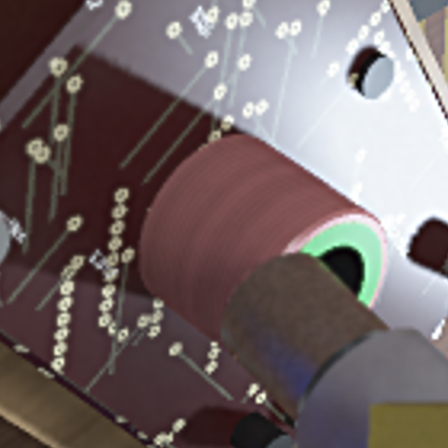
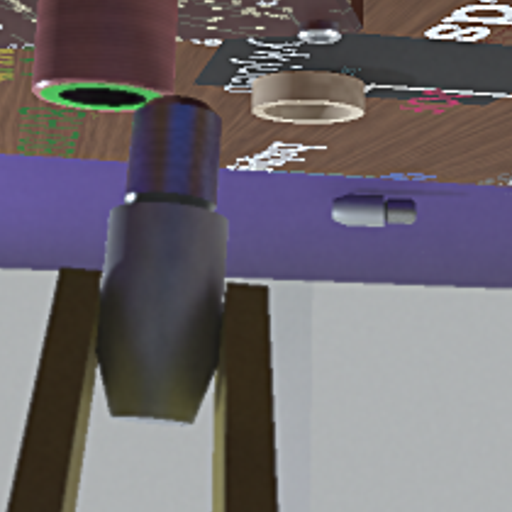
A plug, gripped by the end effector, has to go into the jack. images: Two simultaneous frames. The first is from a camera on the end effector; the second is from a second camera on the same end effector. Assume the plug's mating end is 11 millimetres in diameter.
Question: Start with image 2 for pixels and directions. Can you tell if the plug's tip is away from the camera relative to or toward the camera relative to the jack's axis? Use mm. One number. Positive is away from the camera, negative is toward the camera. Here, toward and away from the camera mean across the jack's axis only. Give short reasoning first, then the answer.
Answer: Image 2: tip at (178, 106), jack at (102, 97)
Image 1: tip at (262, 293), jack at (321, 299)
Let g be the gap along the axis, d the offset away from image 2's camera, and s the offset to the right in image 2
s ≈ 9.6 mm
In image 2 it looks 0.6 mm out along the axis: 0.98 g + 0.21 d - 0.01 s = 0.6
In image 1 it looks 2.5 mm across the axis (down is positive): -0.88 d - 0.48 s = 2.5
Solving: g = 2.4 mm, d = -8.1 mm
So: -8.1
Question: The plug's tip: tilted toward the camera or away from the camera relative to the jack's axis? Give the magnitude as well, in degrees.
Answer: 7° away
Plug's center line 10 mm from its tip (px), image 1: (333, 366)
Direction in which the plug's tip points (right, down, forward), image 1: [-0.65, -0.66, 0.38]
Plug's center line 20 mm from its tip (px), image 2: (164, 268)
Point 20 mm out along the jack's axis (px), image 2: (93, 252)
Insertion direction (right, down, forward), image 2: [0.05, -0.97, 0.25]
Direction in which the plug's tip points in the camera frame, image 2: [0.09, -0.92, 0.37]
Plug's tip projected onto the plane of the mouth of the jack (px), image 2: (179, 87)
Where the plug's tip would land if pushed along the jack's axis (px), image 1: (242, 279)
